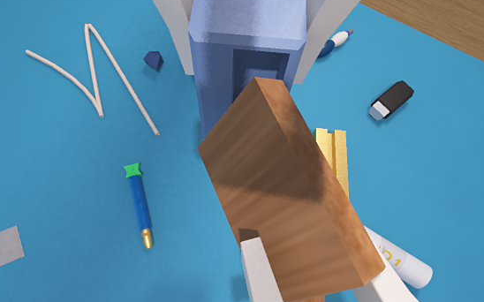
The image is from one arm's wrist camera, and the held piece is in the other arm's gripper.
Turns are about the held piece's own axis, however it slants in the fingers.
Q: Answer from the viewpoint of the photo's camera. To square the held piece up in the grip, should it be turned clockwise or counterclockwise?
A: counterclockwise
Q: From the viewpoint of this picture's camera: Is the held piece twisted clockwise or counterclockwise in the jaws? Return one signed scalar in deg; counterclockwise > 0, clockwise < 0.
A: -32
